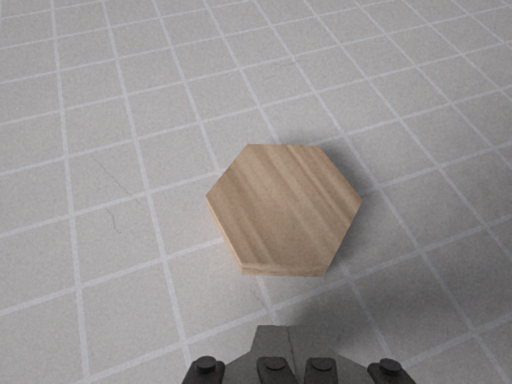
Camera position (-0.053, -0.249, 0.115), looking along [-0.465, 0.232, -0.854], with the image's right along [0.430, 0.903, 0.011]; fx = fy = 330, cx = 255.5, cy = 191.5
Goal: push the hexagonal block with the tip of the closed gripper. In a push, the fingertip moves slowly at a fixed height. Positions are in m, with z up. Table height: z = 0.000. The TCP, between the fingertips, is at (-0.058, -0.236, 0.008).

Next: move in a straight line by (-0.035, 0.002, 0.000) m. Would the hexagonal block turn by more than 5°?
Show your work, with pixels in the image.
The push goes from (286, 351) to (244, 247).
In the image, it goes mostly up.
The center of mass is at (282, 206).
The push's line passes left of the center of mass.
Pushing up, left of the center of mass, turns it clockwise.
Answer: Yes
